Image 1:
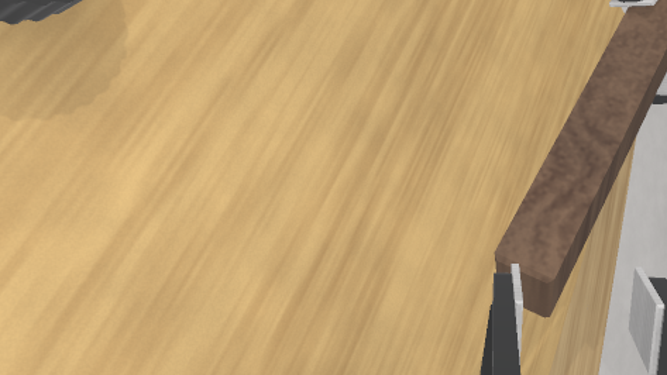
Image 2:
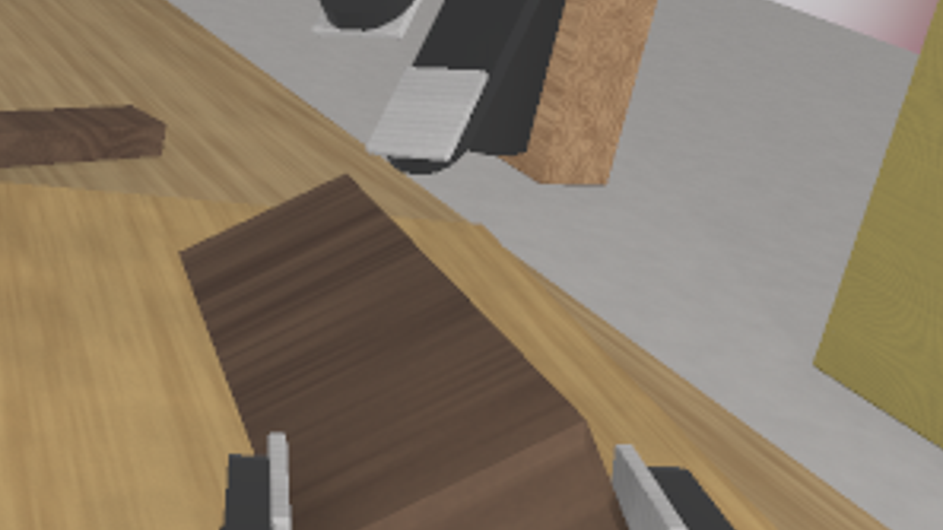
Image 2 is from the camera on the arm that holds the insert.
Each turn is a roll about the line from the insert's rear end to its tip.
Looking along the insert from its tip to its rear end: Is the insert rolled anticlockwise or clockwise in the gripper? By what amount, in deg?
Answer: Clockwise, 26°
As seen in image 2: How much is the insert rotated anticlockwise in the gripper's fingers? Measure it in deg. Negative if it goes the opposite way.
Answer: 26
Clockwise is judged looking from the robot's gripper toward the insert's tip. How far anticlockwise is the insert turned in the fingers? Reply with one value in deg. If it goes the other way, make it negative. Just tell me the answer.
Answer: 26
